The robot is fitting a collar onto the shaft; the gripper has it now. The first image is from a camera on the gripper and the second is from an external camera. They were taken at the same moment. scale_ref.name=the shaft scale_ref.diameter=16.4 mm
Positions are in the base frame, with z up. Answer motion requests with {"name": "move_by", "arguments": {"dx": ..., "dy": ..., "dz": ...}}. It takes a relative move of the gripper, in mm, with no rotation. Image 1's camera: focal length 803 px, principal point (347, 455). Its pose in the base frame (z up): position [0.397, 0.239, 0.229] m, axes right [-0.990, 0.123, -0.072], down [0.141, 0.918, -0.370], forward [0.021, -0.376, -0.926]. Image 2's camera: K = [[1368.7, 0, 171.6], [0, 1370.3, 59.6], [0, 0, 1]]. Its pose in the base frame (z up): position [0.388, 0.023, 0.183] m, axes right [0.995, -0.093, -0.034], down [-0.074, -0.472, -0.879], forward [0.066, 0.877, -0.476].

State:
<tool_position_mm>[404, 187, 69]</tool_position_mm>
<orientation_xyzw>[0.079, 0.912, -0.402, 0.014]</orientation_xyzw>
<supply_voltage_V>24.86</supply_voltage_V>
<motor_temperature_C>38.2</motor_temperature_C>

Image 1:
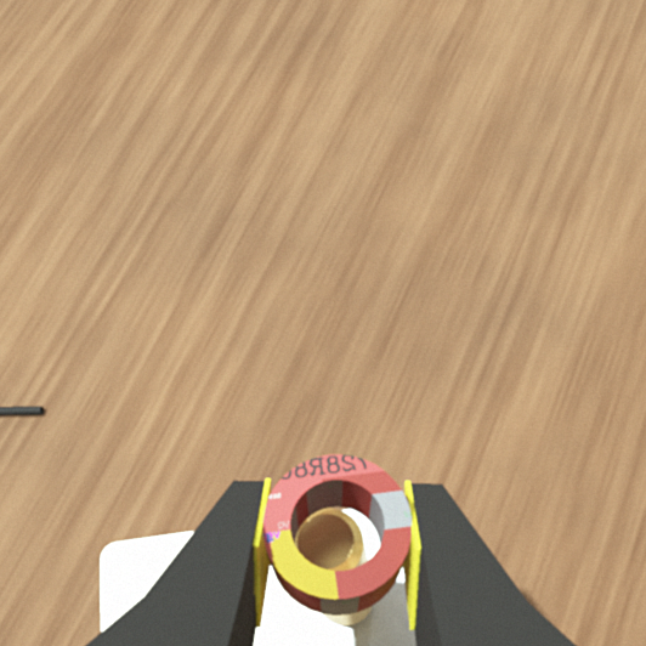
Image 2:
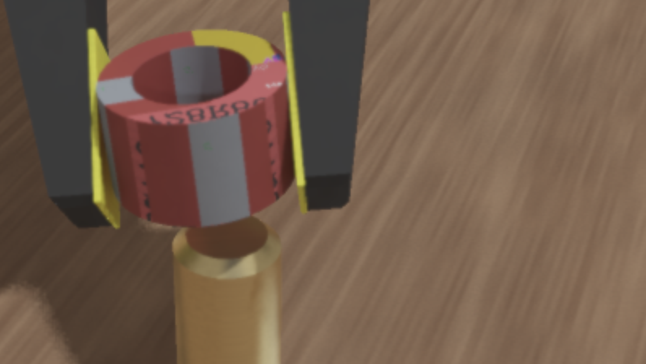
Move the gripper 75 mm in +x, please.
{"name": "move_by", "arguments": {"dx": 75, "dy": 0, "dz": 0}}
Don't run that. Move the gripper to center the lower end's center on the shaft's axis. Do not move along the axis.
{"name": "move_by", "arguments": {"dx": 3, "dy": -4, "dz": 0}}
